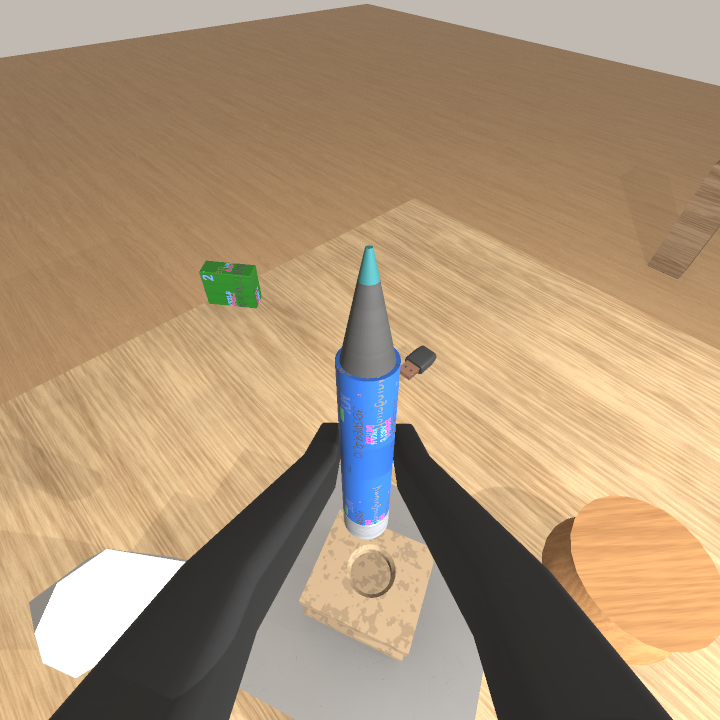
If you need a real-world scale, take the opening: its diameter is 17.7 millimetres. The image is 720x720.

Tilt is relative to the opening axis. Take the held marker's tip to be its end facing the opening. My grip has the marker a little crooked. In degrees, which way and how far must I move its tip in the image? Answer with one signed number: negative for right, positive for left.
3°
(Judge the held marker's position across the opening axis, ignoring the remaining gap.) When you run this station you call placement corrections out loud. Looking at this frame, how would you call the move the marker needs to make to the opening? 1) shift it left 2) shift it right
2
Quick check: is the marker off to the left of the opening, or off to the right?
It's off to the left.
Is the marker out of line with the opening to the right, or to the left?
left
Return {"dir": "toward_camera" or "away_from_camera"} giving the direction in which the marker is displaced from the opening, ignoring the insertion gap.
{"dir": "away_from_camera"}
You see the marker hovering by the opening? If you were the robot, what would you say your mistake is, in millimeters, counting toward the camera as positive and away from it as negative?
-10.0 mm
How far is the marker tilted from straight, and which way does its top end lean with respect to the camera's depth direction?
8 degrees, top end away from the camera
